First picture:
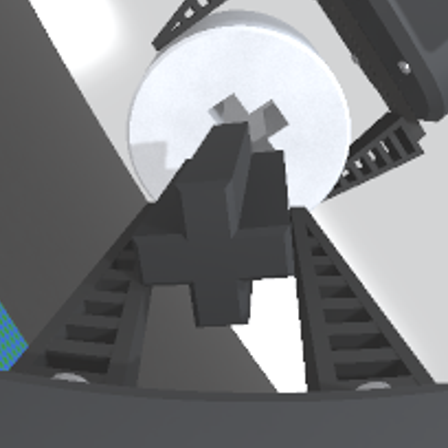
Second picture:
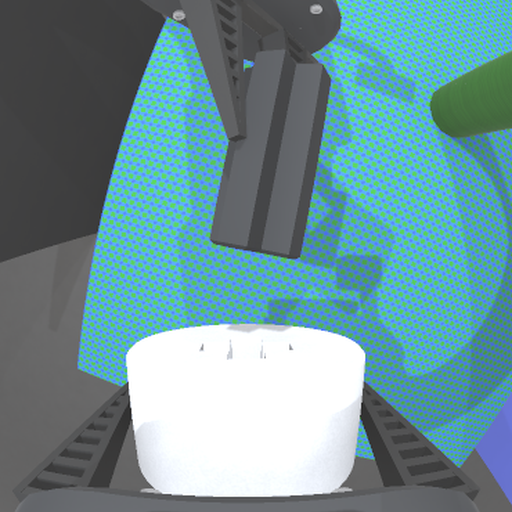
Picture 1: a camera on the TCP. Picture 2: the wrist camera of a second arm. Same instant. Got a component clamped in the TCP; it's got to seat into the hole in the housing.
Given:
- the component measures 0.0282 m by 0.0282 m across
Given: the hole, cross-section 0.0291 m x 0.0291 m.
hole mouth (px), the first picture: x=245, y=135
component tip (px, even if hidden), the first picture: x=236, y=170
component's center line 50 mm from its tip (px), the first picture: x=220, y=230
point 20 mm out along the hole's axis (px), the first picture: x=246, y=158
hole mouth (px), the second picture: x=246, y=346
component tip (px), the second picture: x=253, y=251
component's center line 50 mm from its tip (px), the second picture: x=281, y=106
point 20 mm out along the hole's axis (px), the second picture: x=246, y=284
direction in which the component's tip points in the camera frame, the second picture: [-0.19, 0.97, 0.16]
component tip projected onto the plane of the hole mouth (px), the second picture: x=253, y=344
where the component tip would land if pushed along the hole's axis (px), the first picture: x=236, y=133
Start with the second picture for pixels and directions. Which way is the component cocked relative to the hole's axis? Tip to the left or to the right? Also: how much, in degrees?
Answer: left, 10.7°
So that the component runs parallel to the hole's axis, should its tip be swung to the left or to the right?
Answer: right
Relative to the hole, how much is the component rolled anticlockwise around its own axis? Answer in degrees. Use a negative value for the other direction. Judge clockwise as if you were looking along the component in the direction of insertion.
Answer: -28.4
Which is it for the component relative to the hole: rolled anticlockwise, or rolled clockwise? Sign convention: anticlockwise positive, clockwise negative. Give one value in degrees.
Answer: -28.4
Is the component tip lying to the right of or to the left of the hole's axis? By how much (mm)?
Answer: right, 2 mm
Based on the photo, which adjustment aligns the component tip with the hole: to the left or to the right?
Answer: left
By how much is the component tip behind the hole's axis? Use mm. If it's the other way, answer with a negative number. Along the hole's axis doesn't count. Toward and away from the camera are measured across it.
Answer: 2
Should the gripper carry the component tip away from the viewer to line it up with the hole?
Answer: no
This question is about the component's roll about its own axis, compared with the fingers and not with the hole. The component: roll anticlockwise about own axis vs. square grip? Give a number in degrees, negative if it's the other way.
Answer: 8.1
